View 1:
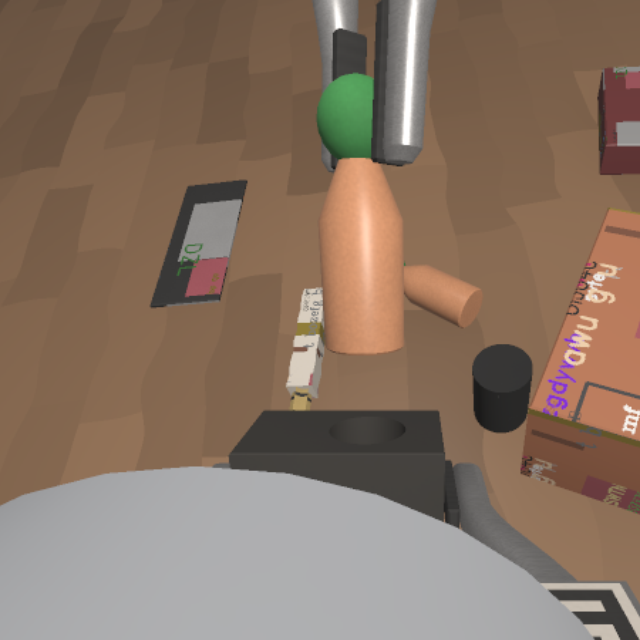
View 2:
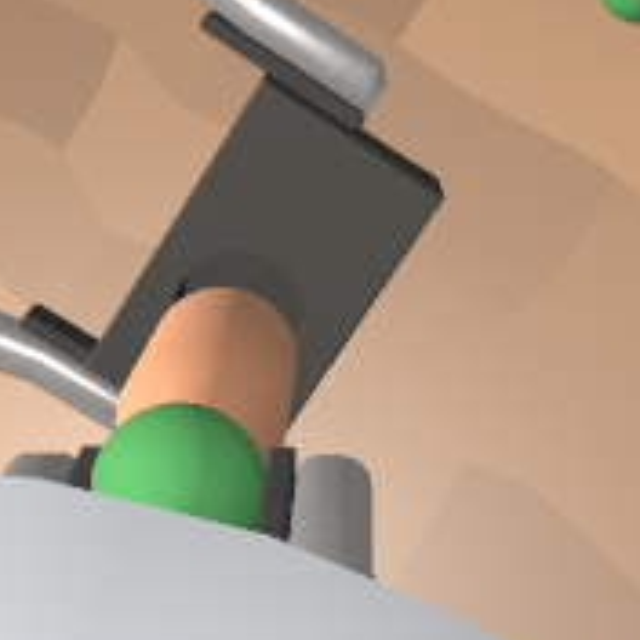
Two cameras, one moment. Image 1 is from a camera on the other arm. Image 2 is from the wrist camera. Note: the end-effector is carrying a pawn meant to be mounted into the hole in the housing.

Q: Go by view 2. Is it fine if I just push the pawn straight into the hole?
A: Yes. It's lined up and straight, so push it straight in.
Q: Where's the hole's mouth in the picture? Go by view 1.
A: (367, 429)
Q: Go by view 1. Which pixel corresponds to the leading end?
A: (365, 347)
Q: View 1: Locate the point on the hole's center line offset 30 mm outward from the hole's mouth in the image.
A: (363, 285)
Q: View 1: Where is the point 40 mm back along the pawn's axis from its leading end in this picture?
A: (357, 122)
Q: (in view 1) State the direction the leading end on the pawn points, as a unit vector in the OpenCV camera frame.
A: [0.00, 0.94, 0.35]
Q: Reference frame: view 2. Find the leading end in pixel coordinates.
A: (224, 357)
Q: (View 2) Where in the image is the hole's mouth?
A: (238, 317)
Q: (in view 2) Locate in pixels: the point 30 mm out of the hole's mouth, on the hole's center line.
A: (212, 389)
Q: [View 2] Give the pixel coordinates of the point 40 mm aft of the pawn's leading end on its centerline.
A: (179, 488)
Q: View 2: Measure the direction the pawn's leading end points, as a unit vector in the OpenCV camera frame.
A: [0.00, -0.29, 0.96]
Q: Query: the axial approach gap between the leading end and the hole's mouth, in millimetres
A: 17.8 mm
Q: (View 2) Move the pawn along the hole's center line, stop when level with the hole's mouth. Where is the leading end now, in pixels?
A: (239, 317)
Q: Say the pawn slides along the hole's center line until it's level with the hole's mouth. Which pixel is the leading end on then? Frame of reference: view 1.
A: (367, 429)
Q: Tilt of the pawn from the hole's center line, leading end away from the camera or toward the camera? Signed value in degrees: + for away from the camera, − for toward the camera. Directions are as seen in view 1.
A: 0
